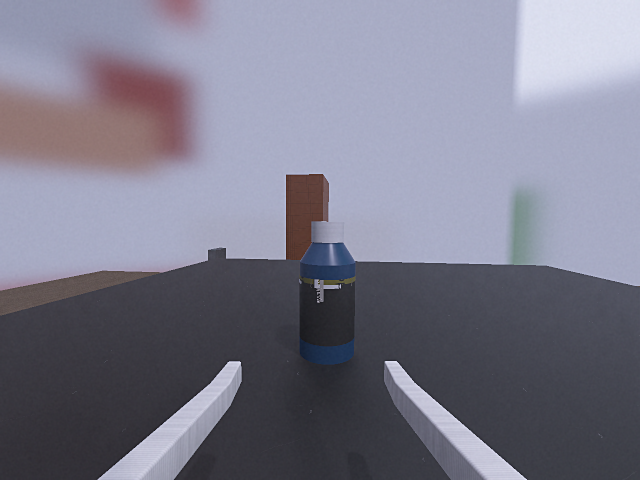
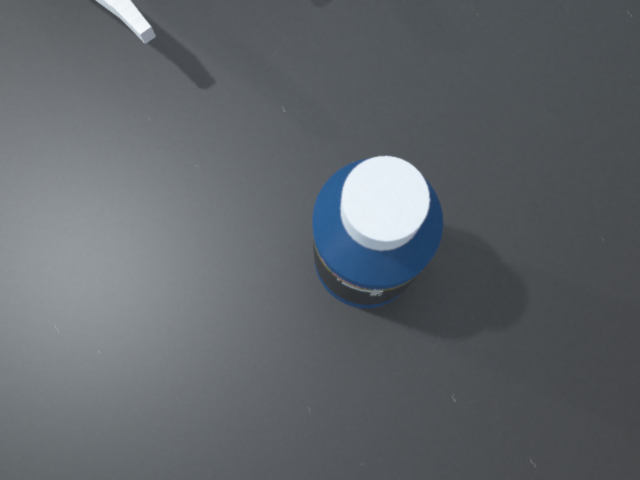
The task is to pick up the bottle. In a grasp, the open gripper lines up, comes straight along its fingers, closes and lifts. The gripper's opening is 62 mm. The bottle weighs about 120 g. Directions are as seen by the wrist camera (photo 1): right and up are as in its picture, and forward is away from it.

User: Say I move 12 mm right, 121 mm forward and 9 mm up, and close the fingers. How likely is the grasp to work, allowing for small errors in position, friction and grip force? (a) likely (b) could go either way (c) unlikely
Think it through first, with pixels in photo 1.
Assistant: Open fingertips: (294, 296) and (367, 296)
Their height above the table: 50 mm
Way in: clear.
The fingers overlap it by 18 mm from their tips.
Width at the pads: 45 mm
Once gripped, the pads press on it about 15° from head-on.
Weight: about 120 g
Center of mass: (327, 296)
The pads can hold that.
Answer: a
